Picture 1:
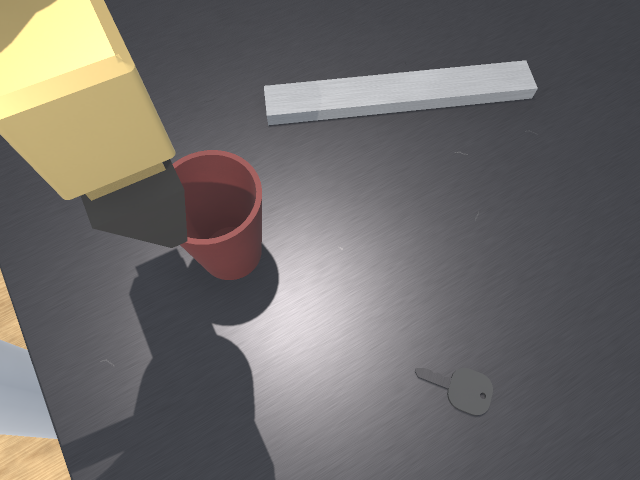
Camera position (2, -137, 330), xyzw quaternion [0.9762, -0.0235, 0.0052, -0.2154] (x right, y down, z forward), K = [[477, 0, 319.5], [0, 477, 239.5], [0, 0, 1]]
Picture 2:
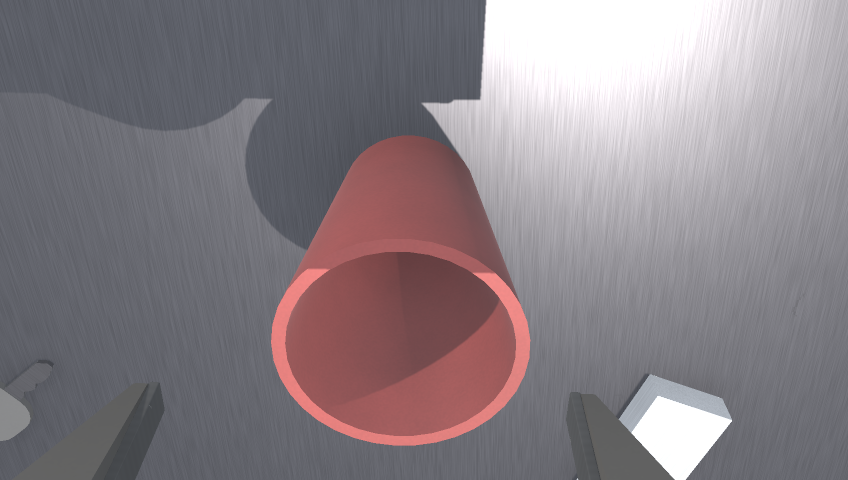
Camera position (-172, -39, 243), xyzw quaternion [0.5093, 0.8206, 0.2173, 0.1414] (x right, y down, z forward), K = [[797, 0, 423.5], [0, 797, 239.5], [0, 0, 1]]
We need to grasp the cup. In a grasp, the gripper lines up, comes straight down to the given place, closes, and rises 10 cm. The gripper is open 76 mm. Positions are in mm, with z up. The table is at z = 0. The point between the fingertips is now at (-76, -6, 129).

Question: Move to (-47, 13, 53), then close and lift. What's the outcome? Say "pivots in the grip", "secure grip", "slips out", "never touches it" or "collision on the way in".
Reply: secure grip

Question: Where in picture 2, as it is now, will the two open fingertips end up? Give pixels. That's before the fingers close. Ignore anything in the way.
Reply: (272, 309) and (532, 315)
